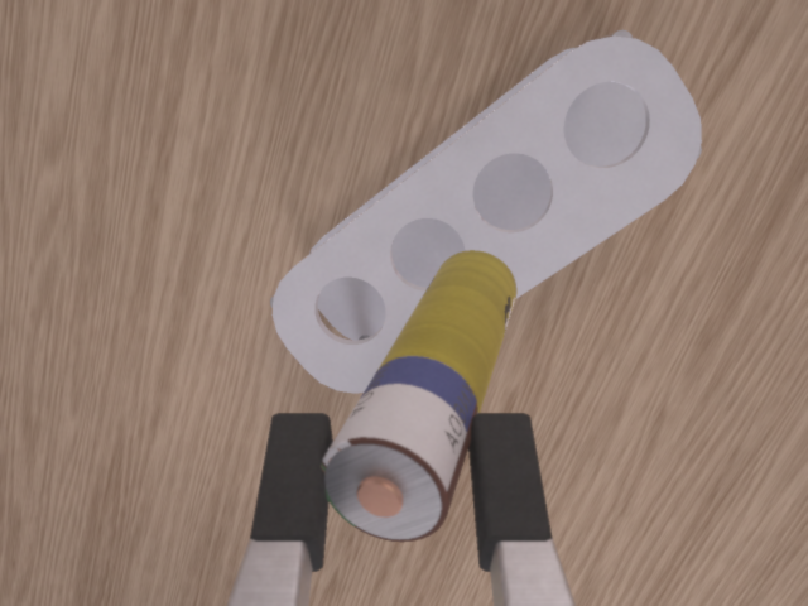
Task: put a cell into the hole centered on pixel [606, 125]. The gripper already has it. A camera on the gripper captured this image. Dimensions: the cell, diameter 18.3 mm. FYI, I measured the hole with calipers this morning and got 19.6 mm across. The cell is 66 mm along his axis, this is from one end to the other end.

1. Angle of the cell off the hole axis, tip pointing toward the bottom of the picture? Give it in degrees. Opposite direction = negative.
-8
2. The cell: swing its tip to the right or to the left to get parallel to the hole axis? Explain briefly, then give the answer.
Tip at (475, 287)
50 mm back along its center line: (412, 425)
If it were straight, that would be at (478, 392)
The difference has a component of 65.3 px to the left
At about 6.66 px/mm, that's 65.3 / 6.66 = 9.8 mm
Its rear end leans asin(9.8 / 50) = 11° that way, so its tip points to the right
Final answer: left
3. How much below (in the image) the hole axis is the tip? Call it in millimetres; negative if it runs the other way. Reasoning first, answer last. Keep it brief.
Tip at (475, 287), hole at (606, 125)
Gap along the axis ≈ 23.5 mm
Pushed straight in, it lands at (474, 259)
Its miss has a component of 136.2 px toward the bottom of the picture
Scale that way ≈ 4.08 px/mm
Offset = 136.2 / 4.08 = 33.4 mm
Final answer: 33.4
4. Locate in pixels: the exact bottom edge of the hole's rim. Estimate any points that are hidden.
(601, 168)
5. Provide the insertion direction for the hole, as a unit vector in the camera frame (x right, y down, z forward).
[0.10, -0.34, 0.94]
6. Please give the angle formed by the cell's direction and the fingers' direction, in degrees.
23 degrees
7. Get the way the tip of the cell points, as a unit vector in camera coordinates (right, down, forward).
[0.30, -0.45, 0.84]
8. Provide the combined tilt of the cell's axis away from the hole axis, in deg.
14 degrees
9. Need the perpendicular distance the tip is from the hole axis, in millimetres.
44.5 mm
